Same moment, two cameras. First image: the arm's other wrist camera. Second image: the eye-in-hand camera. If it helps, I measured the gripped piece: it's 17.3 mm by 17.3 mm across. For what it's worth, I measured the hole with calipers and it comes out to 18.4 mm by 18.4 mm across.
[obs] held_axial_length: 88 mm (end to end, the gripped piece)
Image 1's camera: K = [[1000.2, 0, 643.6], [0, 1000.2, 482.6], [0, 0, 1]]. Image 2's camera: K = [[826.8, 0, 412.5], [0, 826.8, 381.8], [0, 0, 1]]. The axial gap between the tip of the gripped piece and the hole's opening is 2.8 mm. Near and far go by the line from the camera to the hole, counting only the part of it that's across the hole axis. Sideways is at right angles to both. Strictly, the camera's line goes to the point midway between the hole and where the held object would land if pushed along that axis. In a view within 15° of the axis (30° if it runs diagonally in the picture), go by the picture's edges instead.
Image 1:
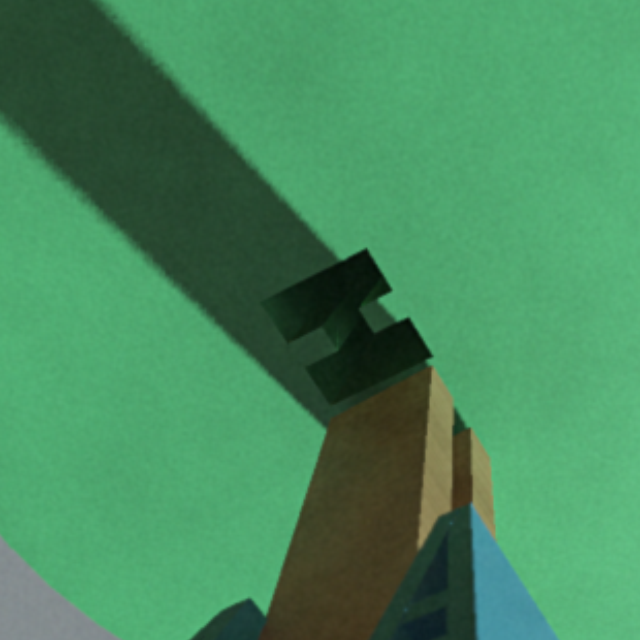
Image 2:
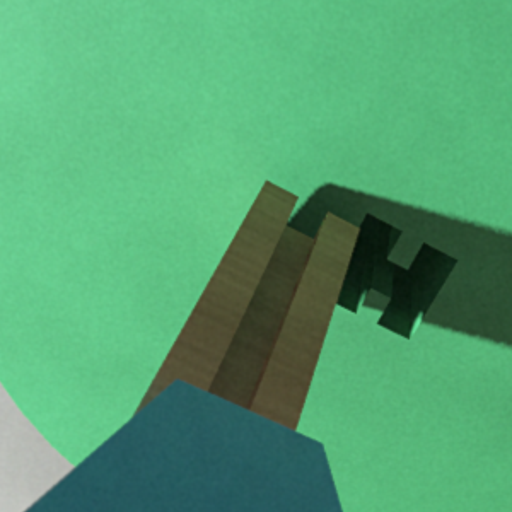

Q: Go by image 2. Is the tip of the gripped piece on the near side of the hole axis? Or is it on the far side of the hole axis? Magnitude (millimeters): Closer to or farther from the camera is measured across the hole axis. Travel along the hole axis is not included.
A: 4 mm to the near side
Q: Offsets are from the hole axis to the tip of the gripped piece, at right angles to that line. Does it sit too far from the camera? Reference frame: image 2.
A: No.
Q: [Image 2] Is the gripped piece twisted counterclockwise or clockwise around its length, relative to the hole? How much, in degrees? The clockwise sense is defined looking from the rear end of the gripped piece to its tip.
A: 0.0°
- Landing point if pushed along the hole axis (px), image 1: [415, 428]
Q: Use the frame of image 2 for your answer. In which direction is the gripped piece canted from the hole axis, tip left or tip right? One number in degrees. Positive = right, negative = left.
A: +2.4
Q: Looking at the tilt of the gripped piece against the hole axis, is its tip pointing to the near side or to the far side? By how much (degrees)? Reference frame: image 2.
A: 8.2° to the near side
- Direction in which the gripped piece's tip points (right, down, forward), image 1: [-0.17, -0.41, 0.90]
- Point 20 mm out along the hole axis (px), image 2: [384, 327]
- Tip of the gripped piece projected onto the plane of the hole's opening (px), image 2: [297, 235]
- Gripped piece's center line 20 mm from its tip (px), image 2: [268, 301]
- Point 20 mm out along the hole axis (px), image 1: [312, 380]
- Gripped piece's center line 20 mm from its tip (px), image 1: [406, 490]
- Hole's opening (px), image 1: [348, 329]
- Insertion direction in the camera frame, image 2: [0.02, -0.50, 0.86]
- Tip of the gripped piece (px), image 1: [412, 436]
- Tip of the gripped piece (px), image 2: [294, 240]
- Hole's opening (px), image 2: [389, 278]
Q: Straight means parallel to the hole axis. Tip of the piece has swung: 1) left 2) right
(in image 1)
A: 1
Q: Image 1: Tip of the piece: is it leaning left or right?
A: Left.
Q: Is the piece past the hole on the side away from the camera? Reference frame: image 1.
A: Yes
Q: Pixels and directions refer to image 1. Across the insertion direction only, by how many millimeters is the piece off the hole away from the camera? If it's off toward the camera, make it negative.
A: +9 mm
